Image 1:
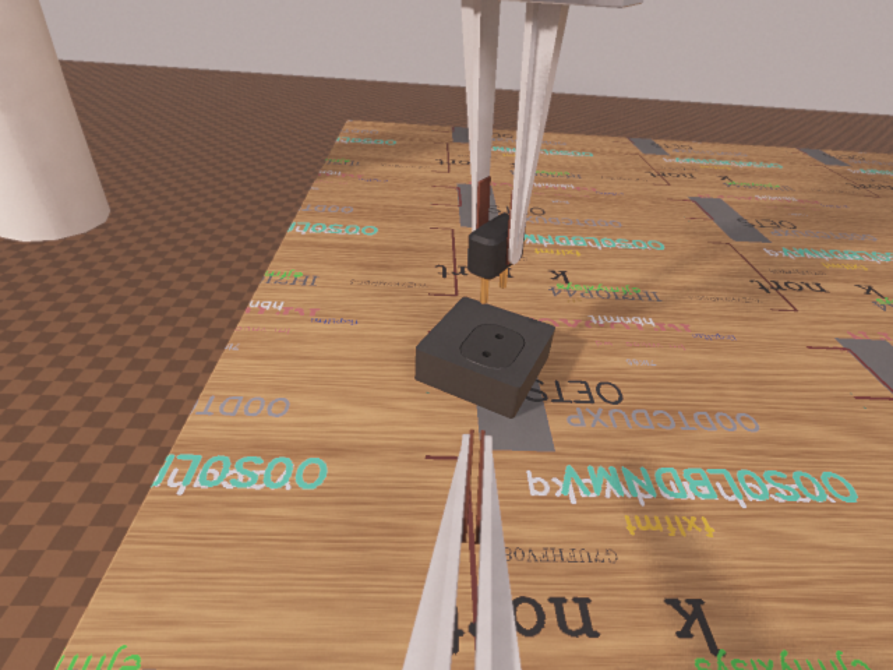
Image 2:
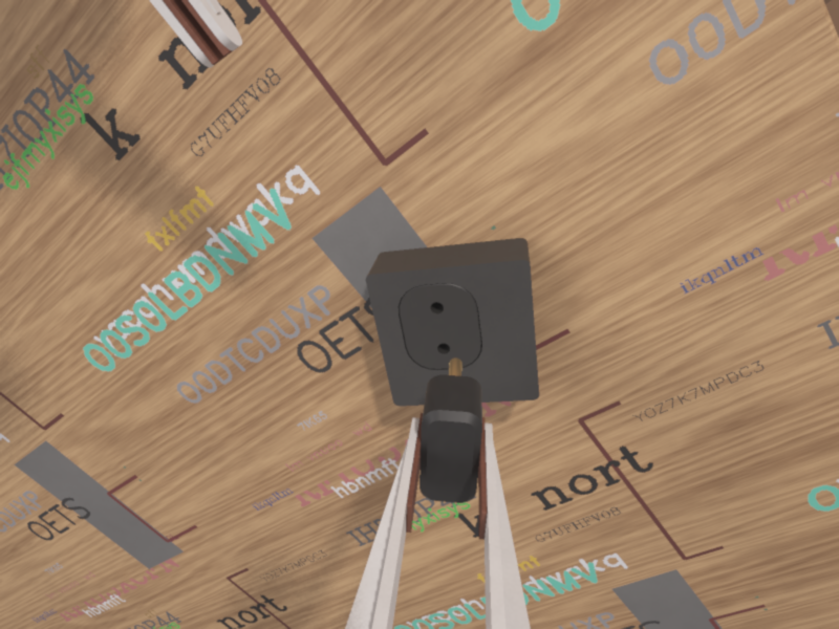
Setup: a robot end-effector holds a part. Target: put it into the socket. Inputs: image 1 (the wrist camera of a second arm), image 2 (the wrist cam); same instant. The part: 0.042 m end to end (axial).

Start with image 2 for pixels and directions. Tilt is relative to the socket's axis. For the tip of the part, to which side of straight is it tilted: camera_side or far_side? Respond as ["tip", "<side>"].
["tip", "far_side"]
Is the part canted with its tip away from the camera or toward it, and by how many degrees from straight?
Tip away from the camera, 3.3°
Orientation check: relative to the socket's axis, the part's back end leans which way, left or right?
right
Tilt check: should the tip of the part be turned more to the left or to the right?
right
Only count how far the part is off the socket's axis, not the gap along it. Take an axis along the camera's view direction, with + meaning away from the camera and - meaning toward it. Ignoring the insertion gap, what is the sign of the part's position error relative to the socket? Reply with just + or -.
+
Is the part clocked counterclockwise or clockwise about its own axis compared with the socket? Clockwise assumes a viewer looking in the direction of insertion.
clockwise
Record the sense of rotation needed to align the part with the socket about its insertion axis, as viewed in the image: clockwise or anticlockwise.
anticlockwise
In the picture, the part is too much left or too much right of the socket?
Too much right
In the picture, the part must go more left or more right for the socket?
More left
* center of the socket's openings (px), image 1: (492, 345)
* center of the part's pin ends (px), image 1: (493, 294)
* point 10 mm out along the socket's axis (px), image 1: (495, 331)
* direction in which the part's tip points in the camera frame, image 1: [0.00, 0.79, 0.62]
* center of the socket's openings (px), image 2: (440, 328)
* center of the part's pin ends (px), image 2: (454, 385)
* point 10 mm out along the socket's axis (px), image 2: (437, 341)
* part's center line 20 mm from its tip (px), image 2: (452, 418)
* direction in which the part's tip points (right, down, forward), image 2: [0.09, -0.43, 0.90]
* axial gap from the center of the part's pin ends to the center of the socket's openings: 27.7 mm
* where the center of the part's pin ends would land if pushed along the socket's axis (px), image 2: (459, 344)
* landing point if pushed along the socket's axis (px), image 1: (487, 334)
